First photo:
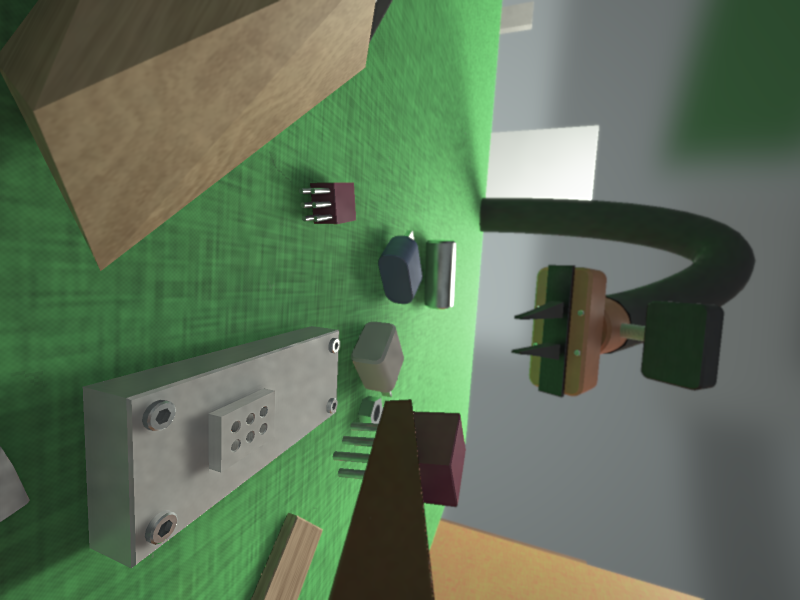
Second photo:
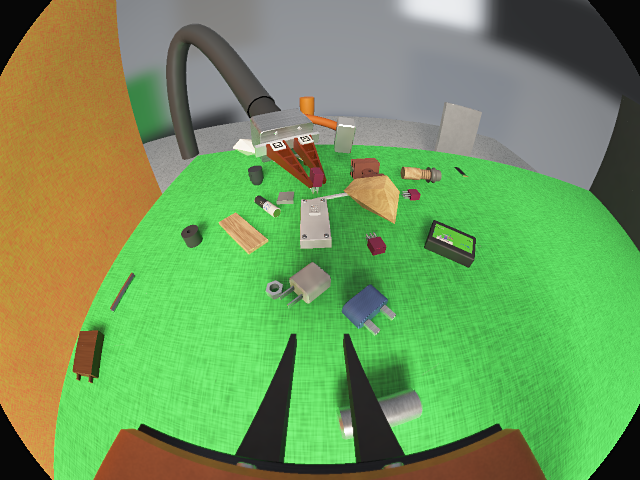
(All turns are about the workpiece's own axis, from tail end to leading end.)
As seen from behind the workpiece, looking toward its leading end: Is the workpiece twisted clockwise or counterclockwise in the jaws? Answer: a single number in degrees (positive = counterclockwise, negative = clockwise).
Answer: -12

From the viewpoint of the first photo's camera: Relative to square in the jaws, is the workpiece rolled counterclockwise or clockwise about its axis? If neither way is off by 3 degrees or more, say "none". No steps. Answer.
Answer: clockwise
